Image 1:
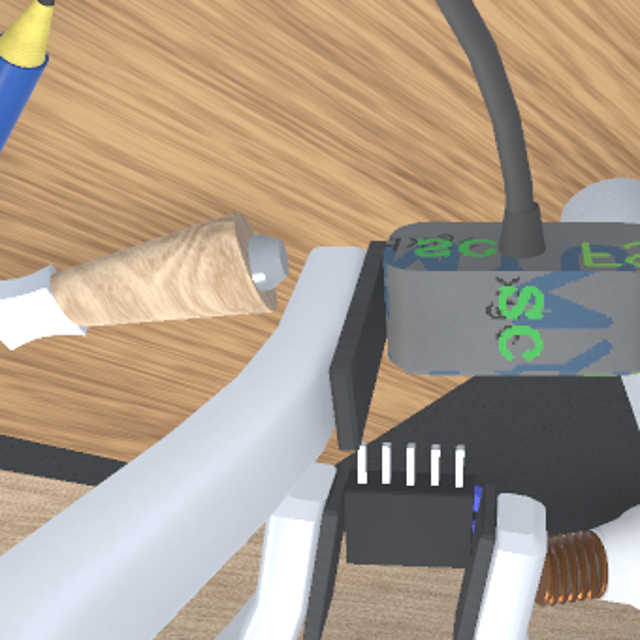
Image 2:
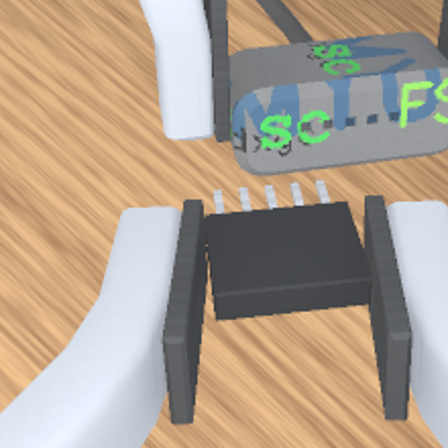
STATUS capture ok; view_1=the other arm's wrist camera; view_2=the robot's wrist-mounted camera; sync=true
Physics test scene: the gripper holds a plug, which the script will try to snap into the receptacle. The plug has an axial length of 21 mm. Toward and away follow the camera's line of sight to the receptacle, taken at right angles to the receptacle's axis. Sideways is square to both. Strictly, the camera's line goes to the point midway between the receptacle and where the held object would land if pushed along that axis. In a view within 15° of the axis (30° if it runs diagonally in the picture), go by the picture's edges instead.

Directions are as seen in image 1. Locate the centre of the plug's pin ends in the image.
(411, 445)
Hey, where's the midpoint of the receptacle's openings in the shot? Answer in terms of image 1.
(521, 354)
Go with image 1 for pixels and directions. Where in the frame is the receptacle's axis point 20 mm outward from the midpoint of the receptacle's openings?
(521, 474)
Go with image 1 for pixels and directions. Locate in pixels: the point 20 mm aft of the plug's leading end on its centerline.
(410, 548)
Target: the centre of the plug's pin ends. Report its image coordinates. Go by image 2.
(268, 188)
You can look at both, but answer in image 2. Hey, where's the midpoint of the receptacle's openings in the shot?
(351, 122)
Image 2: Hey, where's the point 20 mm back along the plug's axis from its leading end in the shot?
(292, 292)
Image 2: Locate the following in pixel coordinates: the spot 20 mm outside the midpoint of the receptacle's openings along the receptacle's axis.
(391, 194)
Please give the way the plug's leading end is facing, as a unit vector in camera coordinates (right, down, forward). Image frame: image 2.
[-0.13, -0.55, 0.83]
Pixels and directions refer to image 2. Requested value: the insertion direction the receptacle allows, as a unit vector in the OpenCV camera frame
[-0.18, -0.47, 0.86]
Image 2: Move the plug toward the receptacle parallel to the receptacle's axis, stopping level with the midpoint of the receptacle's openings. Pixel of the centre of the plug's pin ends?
(249, 134)
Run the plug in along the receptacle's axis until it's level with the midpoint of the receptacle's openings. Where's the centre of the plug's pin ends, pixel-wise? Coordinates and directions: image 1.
(407, 354)
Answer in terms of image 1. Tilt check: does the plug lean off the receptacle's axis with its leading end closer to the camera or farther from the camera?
Closer
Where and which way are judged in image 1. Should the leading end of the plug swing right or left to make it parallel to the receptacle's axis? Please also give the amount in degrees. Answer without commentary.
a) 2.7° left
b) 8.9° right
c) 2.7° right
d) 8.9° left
a
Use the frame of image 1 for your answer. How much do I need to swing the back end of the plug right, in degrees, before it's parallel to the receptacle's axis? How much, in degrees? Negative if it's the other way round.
2.7
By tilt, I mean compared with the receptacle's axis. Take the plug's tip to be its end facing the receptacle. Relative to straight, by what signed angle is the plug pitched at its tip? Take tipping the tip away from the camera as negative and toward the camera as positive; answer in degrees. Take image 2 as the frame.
+3.2°
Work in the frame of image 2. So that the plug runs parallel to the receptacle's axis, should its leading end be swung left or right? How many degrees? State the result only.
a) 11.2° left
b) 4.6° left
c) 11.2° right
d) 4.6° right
b
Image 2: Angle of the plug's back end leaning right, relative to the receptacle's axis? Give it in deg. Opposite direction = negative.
-4.6
